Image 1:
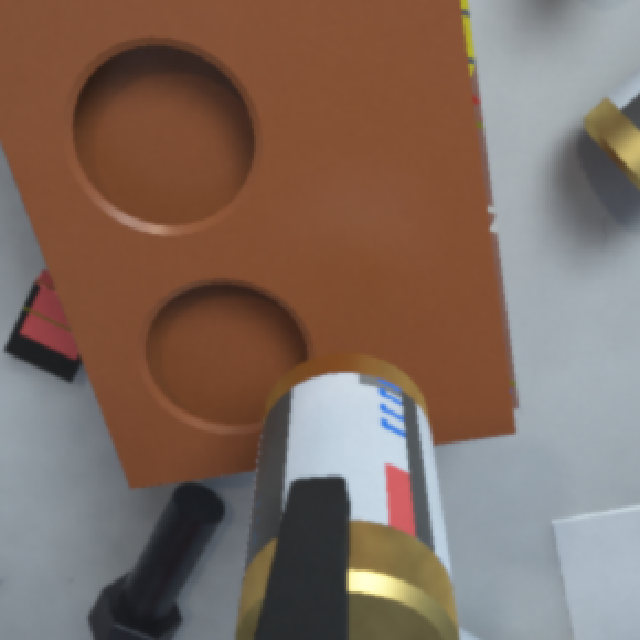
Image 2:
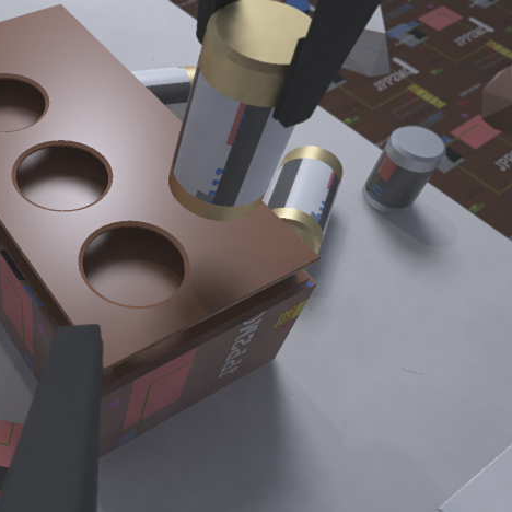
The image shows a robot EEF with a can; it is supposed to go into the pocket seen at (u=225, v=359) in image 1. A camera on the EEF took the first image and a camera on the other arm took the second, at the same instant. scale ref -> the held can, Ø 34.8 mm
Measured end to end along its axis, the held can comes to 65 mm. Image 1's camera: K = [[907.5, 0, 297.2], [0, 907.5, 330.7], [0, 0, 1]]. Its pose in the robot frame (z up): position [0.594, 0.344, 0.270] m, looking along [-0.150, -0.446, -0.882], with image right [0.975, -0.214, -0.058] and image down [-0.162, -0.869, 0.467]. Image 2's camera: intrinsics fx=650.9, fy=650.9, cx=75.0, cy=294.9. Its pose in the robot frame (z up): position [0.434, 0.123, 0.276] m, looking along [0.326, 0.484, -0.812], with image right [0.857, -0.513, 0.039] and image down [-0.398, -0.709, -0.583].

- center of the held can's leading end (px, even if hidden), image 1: (345, 417)
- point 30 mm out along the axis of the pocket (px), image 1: (208, 428)
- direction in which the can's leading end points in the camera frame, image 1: [0.04, -0.50, 0.87]
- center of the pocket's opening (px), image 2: (134, 262)
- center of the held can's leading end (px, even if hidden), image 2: (214, 188)
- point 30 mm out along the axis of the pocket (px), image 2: (143, 209)
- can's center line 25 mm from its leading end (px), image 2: (232, 136)
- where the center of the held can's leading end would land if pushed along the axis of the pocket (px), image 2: (199, 240)
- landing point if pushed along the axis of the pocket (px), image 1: (346, 351)
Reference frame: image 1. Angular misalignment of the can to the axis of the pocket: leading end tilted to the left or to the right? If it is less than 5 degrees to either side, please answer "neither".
neither
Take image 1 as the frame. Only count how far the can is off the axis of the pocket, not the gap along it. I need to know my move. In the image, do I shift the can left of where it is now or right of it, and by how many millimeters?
Left of it, 28.8 mm
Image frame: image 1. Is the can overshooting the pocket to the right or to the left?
right
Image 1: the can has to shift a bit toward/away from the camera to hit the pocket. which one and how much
away, 6.9 mm
